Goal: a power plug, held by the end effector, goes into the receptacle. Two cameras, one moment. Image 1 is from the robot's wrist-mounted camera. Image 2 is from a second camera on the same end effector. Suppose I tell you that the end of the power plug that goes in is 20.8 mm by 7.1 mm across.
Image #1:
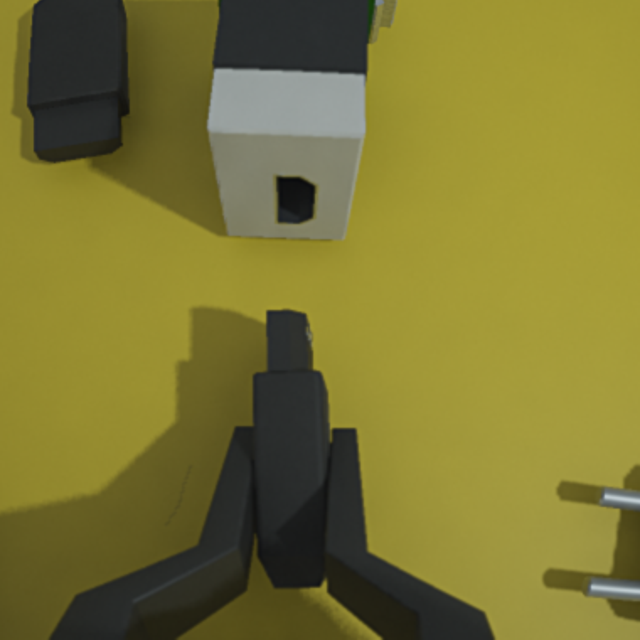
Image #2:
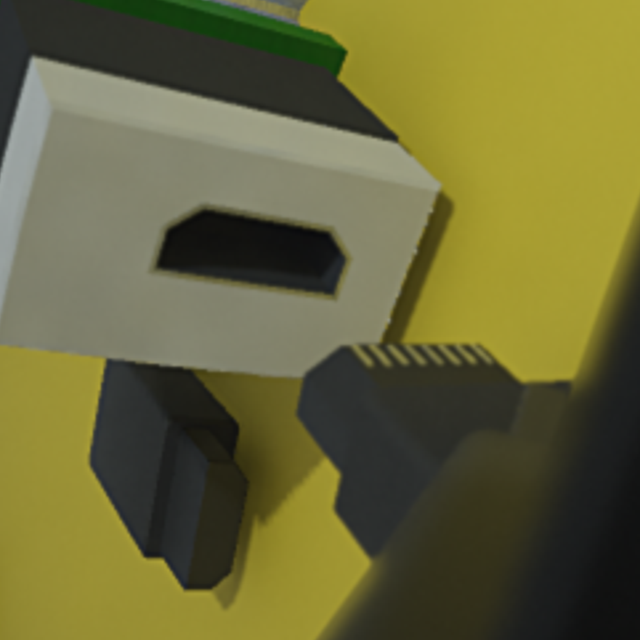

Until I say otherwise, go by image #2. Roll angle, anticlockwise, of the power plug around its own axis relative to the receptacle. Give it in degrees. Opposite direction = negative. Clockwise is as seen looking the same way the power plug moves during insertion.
6
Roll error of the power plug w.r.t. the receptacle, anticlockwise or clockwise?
Anticlockwise
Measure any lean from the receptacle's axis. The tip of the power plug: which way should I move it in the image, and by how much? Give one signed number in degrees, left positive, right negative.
-3°
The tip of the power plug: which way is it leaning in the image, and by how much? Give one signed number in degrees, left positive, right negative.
3°
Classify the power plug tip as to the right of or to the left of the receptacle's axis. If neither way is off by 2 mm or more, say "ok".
Right
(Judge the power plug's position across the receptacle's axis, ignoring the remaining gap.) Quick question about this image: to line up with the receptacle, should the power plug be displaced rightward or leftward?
It should be displaced leftward.
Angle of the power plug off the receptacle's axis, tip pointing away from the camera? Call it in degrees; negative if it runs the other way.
1
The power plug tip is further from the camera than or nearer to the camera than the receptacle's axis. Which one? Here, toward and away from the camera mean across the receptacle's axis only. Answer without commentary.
Further
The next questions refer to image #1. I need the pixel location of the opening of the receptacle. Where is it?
[295, 201]
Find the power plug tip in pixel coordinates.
[291, 323]
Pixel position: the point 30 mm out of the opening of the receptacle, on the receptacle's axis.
[290, 351]
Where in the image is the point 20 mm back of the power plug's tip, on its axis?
[294, 426]
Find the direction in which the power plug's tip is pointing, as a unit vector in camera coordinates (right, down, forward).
[-0.05, -0.92, 0.38]
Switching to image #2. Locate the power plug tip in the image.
[403, 376]
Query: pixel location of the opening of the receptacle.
[257, 251]
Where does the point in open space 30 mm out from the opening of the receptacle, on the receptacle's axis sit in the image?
[372, 416]
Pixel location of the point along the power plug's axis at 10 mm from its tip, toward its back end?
[457, 434]
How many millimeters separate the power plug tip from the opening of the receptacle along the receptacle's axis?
22.8 mm
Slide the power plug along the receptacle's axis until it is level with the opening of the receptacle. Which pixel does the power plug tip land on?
[314, 261]
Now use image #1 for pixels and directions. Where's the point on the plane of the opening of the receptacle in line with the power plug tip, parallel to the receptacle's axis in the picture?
[295, 216]
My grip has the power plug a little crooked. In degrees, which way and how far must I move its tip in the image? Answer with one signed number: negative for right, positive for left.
-3°
